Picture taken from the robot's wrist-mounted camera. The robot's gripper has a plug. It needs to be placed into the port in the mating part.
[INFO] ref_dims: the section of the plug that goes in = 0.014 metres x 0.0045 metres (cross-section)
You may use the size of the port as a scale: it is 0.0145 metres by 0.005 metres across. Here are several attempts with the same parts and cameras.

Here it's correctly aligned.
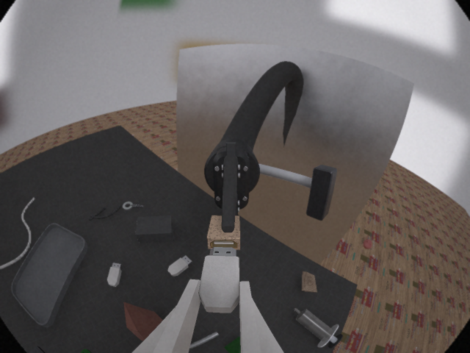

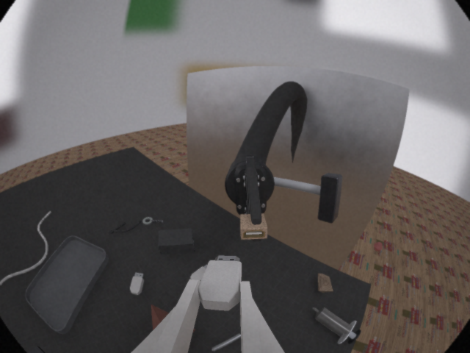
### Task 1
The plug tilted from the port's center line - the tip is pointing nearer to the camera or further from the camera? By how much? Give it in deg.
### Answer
8 deg further
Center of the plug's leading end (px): (227, 258)

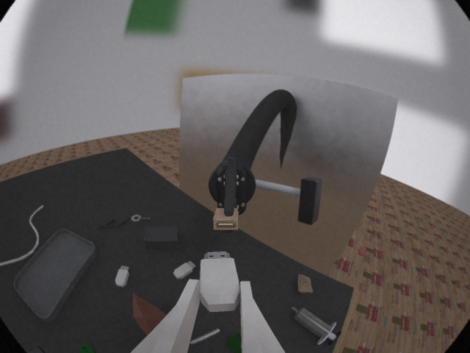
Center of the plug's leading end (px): (216, 254)
